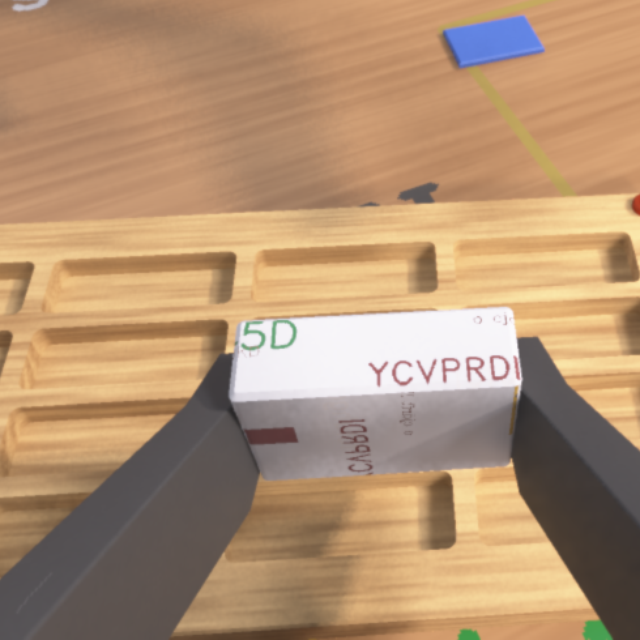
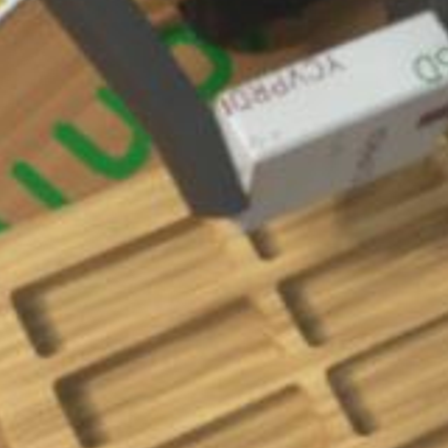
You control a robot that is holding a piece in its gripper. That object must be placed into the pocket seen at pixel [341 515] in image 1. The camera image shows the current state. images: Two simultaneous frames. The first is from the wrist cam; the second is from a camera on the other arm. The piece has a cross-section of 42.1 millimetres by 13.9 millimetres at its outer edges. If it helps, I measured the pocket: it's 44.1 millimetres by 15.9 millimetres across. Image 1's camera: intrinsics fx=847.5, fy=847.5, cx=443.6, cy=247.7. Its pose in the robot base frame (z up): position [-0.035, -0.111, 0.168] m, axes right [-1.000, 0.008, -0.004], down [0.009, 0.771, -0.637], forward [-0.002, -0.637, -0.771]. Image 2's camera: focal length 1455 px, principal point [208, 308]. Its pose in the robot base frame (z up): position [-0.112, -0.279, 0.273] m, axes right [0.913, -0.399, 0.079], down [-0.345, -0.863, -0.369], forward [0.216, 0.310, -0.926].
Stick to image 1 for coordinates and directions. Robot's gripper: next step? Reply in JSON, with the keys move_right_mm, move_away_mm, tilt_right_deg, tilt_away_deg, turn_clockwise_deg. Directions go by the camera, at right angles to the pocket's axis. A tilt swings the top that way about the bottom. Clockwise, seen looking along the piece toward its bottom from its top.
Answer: {"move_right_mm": -10.6, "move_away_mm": -1.2, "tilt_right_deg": 0, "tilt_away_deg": 1, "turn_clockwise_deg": 0}
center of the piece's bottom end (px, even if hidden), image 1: [386, 438]
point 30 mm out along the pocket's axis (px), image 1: [324, 444]
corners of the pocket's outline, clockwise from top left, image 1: [231, 483], [451, 470], [457, 548], [223, 563]
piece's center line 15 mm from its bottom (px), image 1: [381, 396]
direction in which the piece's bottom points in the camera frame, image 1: [0.00, 0.62, 0.78]
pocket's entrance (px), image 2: [339, 191]
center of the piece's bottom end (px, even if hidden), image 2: [321, 164]
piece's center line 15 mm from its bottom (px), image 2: [333, 124]
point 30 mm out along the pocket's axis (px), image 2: [365, 119]
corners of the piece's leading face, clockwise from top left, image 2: [210, 178], [398, 100], [429, 150], [240, 231]
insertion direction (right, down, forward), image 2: [-0.08, 0.37, 0.93]
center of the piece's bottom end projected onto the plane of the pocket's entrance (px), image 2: [302, 221]
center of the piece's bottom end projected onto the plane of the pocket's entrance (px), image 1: [393, 497]
